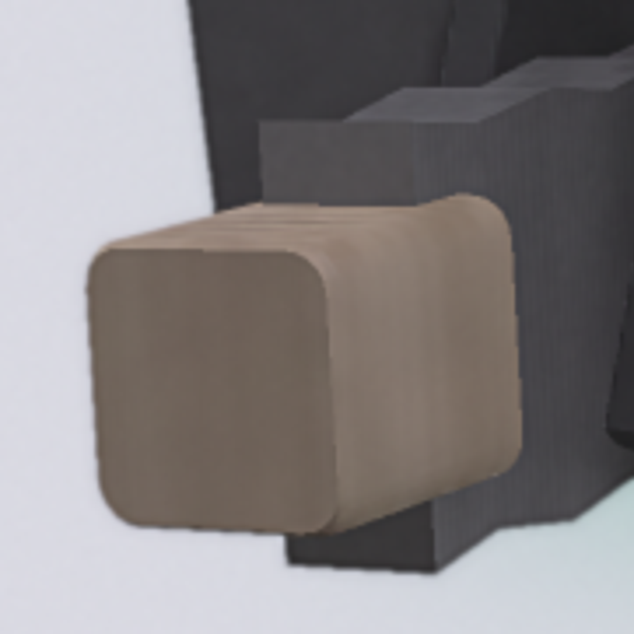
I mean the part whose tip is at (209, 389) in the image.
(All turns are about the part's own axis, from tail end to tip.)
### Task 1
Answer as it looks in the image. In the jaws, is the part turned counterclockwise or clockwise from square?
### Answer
Counterclockwise
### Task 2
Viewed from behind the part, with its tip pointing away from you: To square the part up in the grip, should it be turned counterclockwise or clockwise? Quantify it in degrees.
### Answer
Counterclockwise, 5°
